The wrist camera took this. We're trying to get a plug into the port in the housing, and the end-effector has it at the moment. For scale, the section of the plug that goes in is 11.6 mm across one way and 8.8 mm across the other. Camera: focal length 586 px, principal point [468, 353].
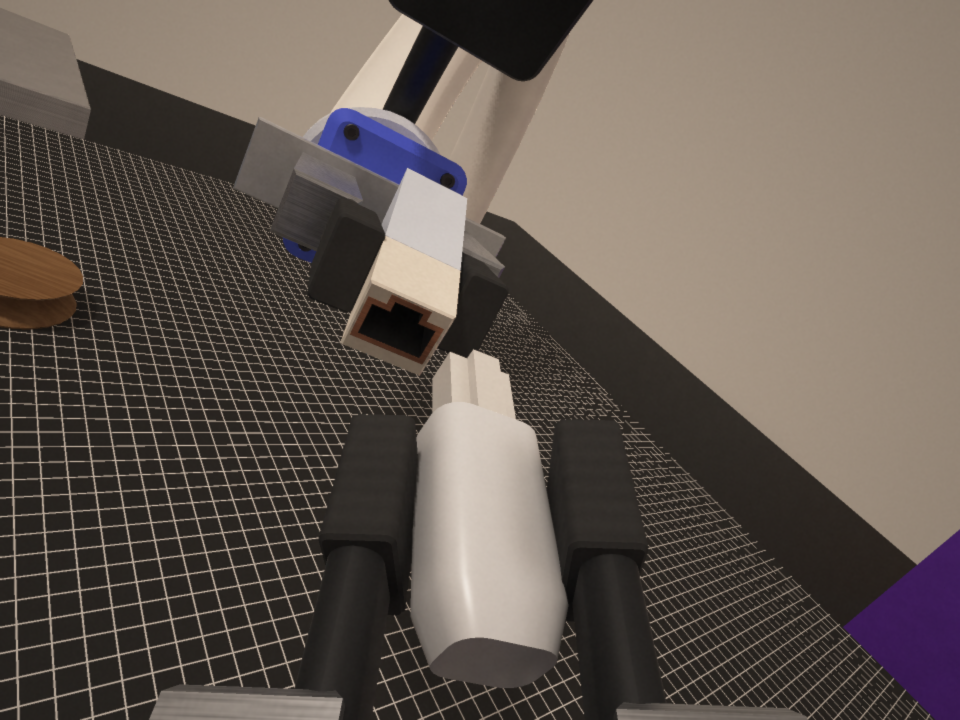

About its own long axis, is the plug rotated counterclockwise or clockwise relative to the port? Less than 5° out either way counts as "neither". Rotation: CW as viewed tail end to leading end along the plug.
neither
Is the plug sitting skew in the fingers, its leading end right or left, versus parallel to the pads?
Left
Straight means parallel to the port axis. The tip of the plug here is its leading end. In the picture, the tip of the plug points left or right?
left
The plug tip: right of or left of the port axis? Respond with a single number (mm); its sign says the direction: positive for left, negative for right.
-14
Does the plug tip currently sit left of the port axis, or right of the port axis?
Right
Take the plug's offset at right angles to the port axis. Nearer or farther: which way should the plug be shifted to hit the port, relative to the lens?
Nearer
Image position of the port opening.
[396, 331]
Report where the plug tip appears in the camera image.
[470, 375]
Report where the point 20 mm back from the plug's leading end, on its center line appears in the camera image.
[477, 463]
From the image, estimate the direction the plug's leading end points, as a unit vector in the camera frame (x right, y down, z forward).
[-0.05, -0.63, 0.78]
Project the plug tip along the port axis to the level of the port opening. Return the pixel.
[471, 363]
